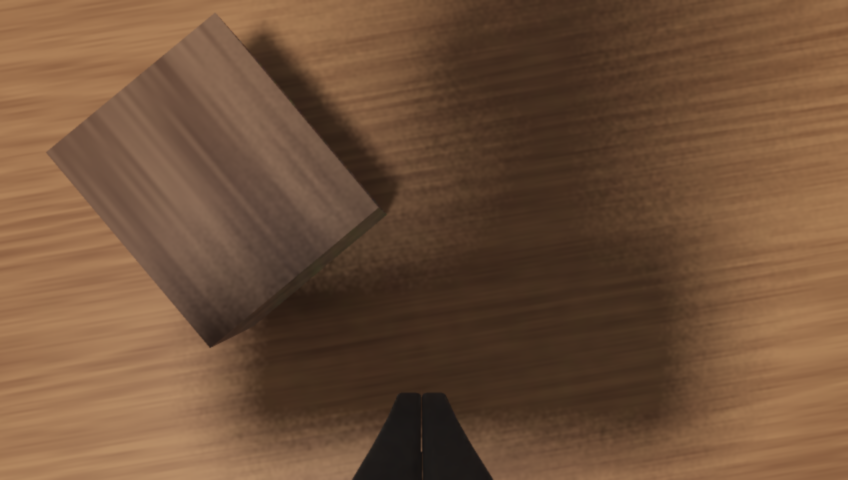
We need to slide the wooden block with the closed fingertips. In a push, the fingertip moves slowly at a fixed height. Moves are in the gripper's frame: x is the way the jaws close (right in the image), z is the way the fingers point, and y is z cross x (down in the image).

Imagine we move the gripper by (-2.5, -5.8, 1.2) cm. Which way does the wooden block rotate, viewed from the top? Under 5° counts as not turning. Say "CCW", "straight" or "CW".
CCW
